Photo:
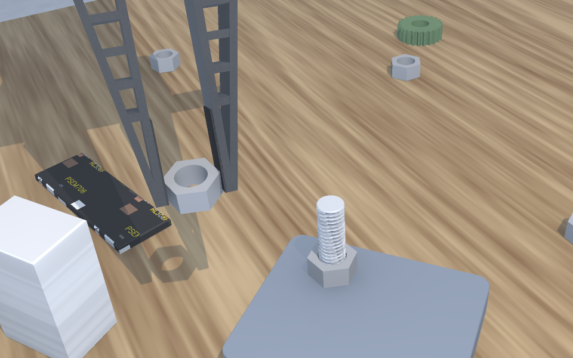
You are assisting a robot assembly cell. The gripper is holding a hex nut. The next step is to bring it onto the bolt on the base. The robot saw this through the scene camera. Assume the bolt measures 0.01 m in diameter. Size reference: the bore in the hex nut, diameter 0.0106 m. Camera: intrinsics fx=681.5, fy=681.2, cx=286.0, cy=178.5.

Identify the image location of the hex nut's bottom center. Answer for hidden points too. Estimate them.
[195, 195]
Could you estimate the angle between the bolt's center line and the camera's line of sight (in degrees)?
52°
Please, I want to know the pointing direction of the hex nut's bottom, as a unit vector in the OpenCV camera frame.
[0.07, 0.74, 0.67]
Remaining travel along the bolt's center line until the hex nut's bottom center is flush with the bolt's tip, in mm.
14.1 mm
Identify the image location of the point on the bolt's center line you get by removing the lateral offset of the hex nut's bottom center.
[329, 169]
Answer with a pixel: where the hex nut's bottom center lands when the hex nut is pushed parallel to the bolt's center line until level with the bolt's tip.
[201, 229]
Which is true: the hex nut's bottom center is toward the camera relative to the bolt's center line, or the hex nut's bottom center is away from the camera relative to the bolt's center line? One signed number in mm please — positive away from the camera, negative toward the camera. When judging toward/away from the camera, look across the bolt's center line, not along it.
-6.7
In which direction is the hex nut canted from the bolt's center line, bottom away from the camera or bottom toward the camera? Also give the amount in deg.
Away, 6°
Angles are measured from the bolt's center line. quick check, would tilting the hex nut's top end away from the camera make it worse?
no
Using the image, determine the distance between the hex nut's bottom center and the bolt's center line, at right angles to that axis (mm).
44.9 mm
